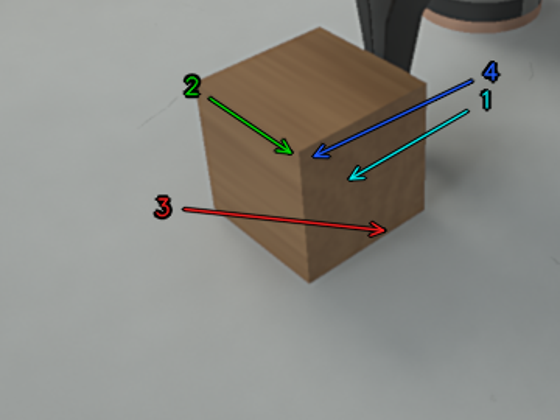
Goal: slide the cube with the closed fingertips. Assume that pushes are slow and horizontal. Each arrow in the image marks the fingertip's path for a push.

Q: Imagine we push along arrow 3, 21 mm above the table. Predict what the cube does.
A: It slides, and turns counterclockwise by about 30° (seen from above).
